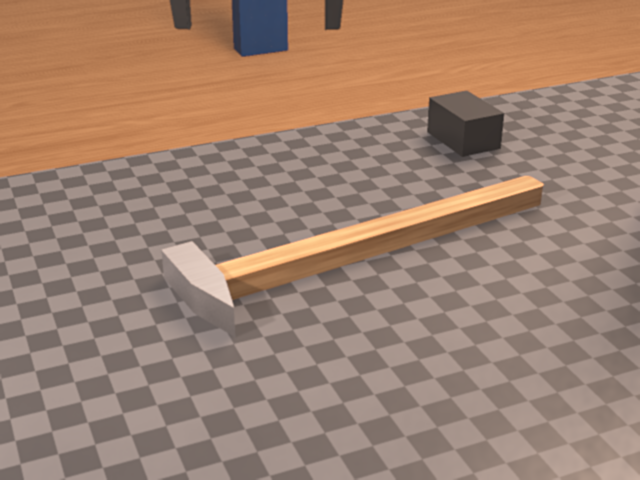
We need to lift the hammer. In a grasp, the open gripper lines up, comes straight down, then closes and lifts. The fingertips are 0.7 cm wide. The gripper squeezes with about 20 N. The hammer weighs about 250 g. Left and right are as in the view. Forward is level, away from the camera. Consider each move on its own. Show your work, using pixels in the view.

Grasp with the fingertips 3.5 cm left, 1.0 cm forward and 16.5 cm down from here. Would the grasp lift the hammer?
Open fingertips: (152, 293) and (265, 294)
Their height above the table: 0.7 cm
Way in: clear.
The fingers overlap it by 1.4 cm from their tips.
Width at the pads: 2.6 cm
Once gripped, the pads press on it about 15° from head-on.
Weight: about 250 g
Center of mass: (234, 274), 2.2 cm horizontally from the middle of where it's gripped
The pads can hold that.
Answer: Yes

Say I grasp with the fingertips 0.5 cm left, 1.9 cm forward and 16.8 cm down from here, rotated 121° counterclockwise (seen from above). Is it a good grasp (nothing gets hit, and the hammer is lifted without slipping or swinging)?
Open fingertips: (235, 265) and (286, 317)
Their height above the table: 0.4 cm
Way in: clear.
The fingers overlap it by 1.2 cm from their tips.
Width at the pads: 1.8 cm
Once gripped, the pads press on it head-on.
Weight: about 250 g
Center of mass: (234, 274), 1.0 cm horizontally from the middle of where it's gripped
The pads can hold that.
Answer: Yes.

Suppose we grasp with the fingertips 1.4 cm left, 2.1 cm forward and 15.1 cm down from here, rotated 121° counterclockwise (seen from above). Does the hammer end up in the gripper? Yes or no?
Open fingertips: (219, 240) and (269, 290)
Their height above the table: 2.1 cm
Way in: clear.
Between the pads: nothing. They close 0.5 cm short of it.
Answer: No
